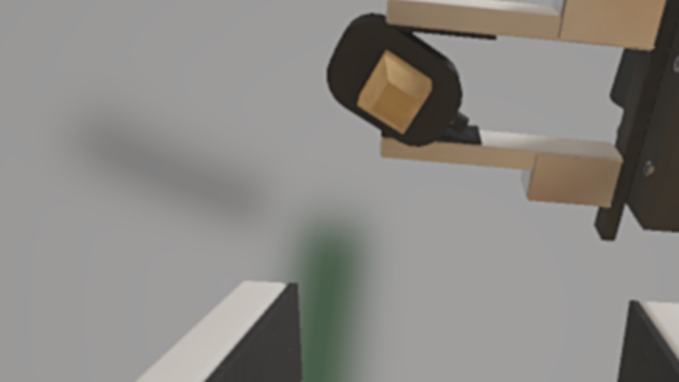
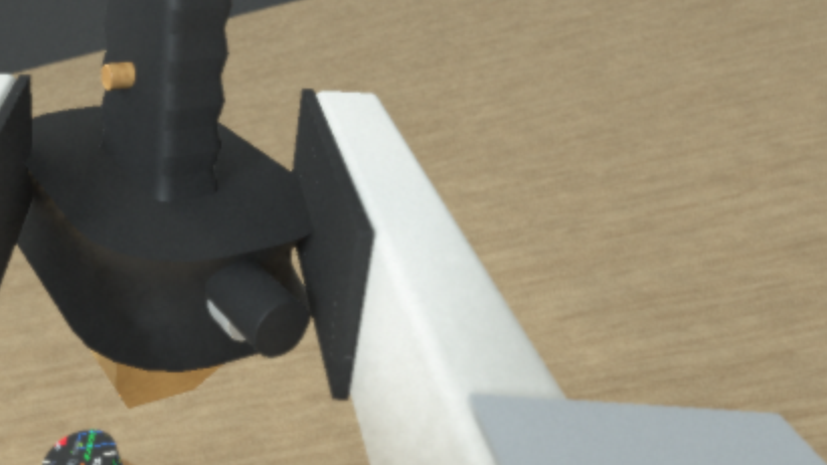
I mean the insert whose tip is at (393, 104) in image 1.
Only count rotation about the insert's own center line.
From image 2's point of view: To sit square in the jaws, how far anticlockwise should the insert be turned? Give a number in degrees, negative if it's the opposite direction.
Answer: -28
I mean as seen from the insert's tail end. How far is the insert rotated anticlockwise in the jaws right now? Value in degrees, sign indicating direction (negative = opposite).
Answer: 28
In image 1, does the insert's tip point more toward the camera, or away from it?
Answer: toward
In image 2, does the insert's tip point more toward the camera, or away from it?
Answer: away
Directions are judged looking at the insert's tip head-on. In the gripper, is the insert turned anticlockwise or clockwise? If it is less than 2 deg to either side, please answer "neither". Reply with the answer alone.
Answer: clockwise
